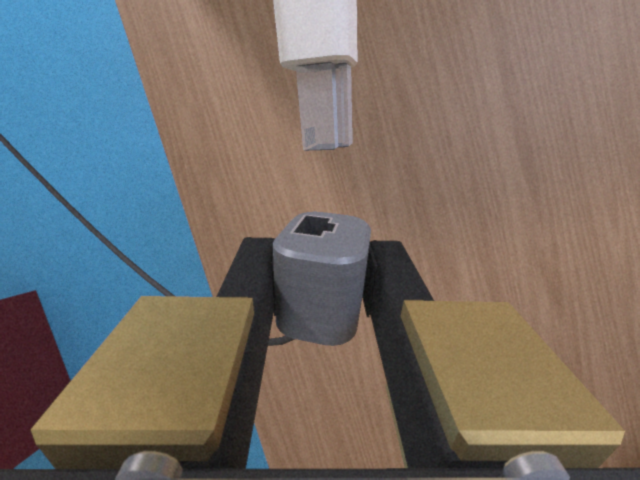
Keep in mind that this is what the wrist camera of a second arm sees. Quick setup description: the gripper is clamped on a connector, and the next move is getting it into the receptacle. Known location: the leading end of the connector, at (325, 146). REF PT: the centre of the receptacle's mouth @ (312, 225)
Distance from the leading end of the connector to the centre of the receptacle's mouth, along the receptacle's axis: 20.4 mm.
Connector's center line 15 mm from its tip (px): (321, 66)
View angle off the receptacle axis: 67°
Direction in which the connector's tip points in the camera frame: [0.07, 0.91, 0.41]
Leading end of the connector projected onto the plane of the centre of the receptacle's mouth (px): (321, 232)
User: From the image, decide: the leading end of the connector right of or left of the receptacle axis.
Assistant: Right
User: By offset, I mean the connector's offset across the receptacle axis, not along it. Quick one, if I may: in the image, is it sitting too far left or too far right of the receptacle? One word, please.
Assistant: right
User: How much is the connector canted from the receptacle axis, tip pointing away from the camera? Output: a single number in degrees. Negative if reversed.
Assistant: -2
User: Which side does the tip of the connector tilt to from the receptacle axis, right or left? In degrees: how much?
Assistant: 6° right
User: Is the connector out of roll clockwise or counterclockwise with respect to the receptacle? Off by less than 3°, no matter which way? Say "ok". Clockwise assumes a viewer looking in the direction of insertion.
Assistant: ok
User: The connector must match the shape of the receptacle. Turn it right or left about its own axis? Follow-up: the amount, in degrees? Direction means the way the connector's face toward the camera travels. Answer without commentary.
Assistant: 1° right
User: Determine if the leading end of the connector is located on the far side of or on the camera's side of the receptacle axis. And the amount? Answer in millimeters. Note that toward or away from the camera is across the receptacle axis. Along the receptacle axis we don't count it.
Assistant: 4.1 mm to the camera's side
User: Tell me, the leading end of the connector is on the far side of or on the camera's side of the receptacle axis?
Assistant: Camera's side
